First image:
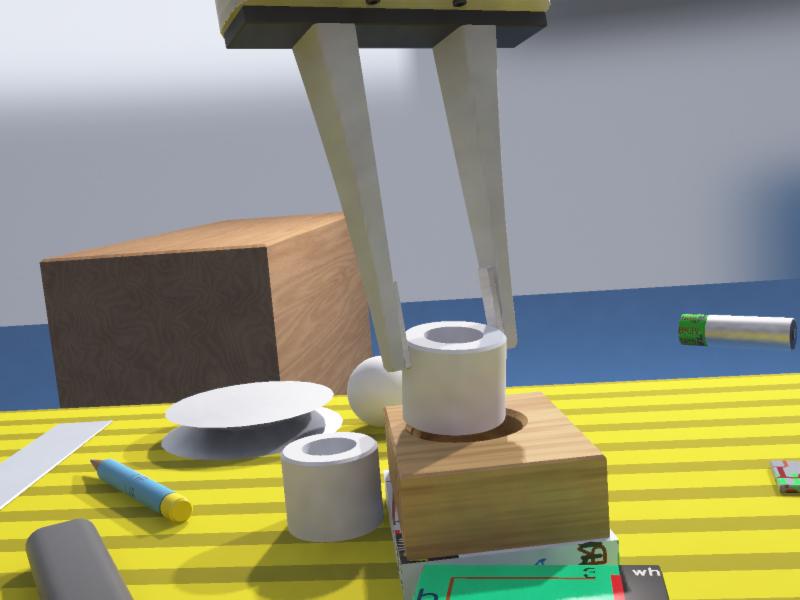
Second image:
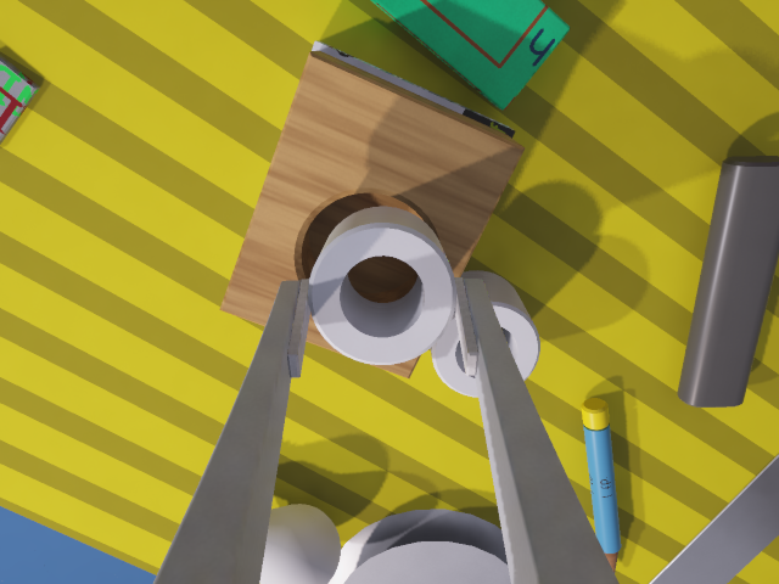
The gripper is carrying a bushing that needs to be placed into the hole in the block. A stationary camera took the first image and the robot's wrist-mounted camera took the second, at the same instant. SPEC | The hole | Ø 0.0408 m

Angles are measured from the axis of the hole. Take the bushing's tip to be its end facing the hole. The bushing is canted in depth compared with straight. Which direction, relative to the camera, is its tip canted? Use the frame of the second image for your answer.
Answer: Away from the camera
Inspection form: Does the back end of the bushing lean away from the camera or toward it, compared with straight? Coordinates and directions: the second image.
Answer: The back end leans 7° toward the camera.
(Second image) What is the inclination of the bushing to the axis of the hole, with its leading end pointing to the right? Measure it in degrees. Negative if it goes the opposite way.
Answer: +1
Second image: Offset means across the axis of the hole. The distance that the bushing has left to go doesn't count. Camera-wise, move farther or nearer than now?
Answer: Nearer
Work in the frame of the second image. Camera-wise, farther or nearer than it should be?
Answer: Farther
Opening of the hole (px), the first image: (466, 422)
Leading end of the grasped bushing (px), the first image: (453, 414)
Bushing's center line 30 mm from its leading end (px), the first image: (453, 335)
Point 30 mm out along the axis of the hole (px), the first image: (460, 342)
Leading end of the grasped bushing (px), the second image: (382, 268)
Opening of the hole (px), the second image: (368, 260)
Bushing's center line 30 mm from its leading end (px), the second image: (382, 297)
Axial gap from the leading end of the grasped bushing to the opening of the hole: 4 mm
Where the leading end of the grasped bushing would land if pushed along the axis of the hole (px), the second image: (382, 264)
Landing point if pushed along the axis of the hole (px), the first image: (454, 424)
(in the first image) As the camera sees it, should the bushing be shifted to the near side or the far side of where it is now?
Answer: the far side
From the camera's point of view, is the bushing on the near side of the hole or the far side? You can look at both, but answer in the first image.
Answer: The near side.
